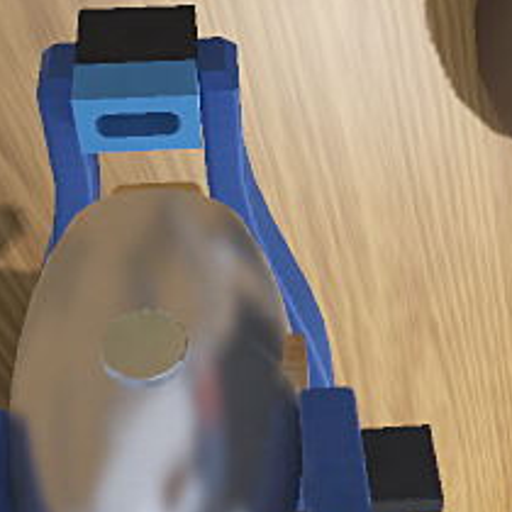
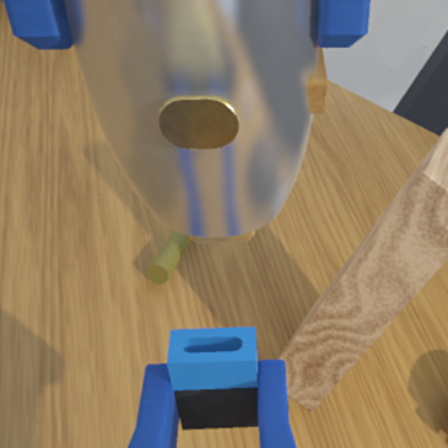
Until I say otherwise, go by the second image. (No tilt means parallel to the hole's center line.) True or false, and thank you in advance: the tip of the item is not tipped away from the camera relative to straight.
False
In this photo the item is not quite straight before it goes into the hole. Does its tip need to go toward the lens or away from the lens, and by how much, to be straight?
Toward the lens, 6°
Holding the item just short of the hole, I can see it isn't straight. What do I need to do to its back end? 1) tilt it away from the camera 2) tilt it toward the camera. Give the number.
1
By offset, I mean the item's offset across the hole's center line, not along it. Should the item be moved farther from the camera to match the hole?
No
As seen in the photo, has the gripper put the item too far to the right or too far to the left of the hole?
It has put it too far to the right.
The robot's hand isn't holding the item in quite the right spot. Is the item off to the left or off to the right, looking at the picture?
It's off to the right.
